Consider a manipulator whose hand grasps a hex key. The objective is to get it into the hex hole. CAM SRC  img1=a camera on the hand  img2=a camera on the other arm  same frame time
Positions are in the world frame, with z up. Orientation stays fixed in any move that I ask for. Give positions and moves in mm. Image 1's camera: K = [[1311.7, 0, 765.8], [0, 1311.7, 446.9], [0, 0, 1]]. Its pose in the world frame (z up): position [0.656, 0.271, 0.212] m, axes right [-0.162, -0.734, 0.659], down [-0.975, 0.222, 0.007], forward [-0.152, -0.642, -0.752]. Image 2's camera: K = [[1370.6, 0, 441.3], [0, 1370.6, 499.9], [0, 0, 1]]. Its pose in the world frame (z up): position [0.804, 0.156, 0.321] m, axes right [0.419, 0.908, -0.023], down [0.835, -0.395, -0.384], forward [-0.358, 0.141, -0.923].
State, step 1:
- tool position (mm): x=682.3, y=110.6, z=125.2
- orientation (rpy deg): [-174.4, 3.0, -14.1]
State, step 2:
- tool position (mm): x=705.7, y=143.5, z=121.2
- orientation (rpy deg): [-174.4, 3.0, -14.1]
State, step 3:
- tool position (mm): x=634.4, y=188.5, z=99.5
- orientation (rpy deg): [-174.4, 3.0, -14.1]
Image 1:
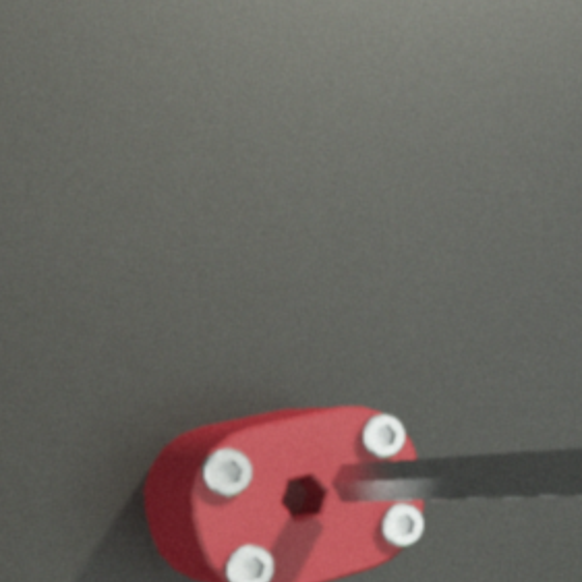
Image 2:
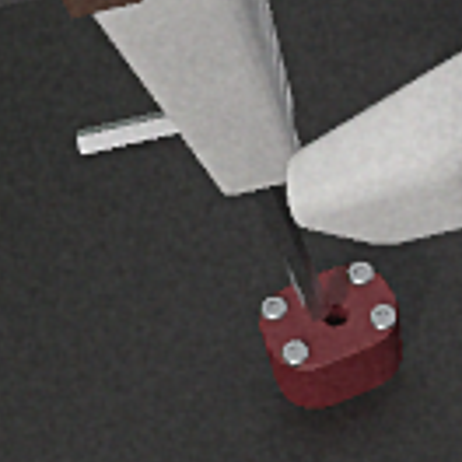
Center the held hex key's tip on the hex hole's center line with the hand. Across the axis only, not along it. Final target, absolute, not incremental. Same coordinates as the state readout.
x=633.0, y=192.8, z=99.5
